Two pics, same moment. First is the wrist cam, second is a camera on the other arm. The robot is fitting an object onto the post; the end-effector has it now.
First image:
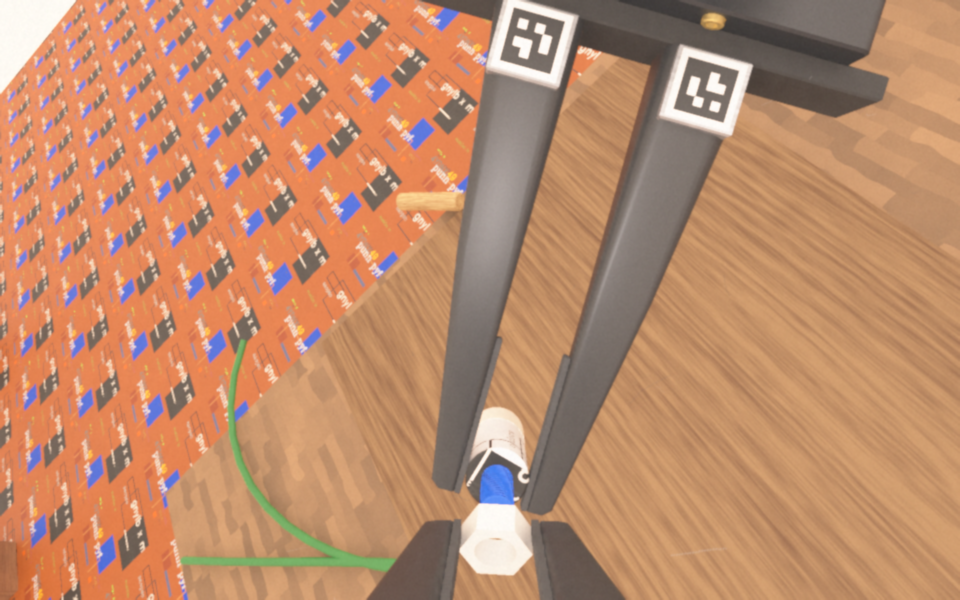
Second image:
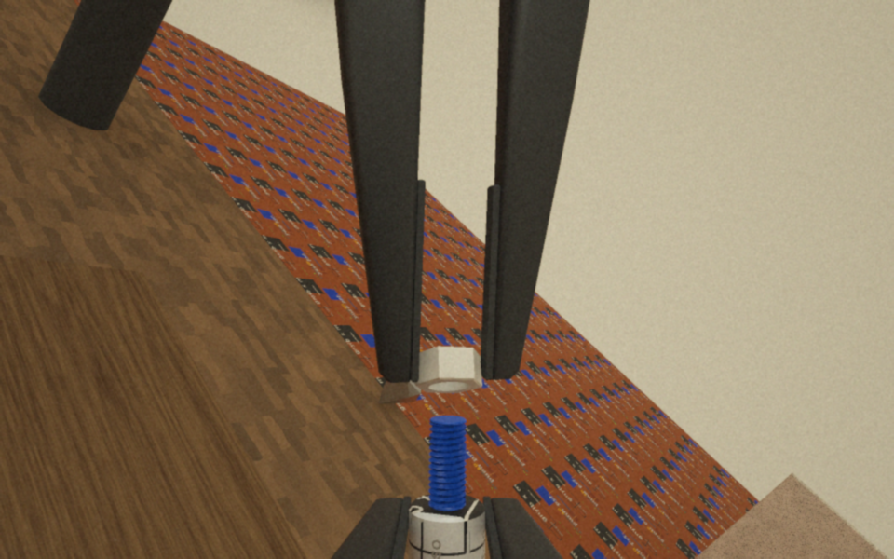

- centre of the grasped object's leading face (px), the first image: (496, 525)
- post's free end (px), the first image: (497, 512)
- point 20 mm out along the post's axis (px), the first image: (497, 561)
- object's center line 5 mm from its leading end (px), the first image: (495, 545)
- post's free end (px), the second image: (448, 418)
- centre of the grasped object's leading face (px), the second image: (449, 386)
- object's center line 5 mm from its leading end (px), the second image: (448, 363)
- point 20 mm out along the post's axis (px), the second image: (449, 324)
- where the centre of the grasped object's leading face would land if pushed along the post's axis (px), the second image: (448, 419)
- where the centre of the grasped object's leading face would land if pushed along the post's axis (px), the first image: (496, 510)
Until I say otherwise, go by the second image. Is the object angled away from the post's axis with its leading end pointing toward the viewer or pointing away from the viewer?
toward
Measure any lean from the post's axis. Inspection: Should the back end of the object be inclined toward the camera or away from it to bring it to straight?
The back end should be inclined 21° toward the camera.
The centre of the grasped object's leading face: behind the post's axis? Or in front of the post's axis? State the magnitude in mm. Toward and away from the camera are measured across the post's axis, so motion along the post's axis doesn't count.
in front, 0.4 mm
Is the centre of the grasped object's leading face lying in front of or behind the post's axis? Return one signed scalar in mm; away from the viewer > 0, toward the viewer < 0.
-0.4
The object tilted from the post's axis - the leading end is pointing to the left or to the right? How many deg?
right, 3°
